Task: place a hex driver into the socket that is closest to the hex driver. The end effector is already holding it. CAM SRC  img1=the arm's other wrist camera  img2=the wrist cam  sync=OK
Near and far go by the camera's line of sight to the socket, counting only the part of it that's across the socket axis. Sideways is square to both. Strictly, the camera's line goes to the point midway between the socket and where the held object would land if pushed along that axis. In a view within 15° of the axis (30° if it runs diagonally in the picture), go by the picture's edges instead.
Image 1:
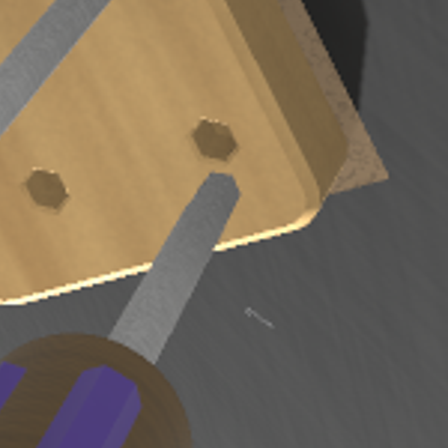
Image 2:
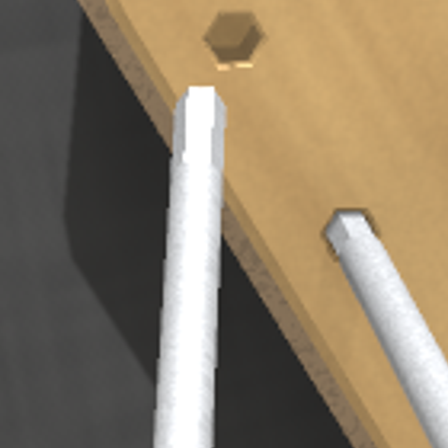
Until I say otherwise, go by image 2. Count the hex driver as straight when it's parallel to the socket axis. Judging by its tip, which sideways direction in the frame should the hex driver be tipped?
Left
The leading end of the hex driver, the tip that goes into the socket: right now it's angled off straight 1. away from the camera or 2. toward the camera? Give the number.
2
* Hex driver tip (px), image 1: (220,190)
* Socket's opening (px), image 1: (212,142)
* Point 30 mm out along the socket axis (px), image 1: (98,314)
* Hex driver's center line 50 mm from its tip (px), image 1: (122,366)
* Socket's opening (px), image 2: (234,39)
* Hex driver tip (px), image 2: (200,104)
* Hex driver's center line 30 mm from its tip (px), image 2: (187,351)
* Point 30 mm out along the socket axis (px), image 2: (296,160)
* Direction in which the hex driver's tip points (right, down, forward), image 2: [-0.05, -0.61, 0.79]
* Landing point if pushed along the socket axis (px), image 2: (182,63)
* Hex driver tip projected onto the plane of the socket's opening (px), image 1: (256,134)
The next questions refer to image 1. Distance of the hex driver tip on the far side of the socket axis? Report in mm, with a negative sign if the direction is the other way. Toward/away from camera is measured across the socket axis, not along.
-3.6
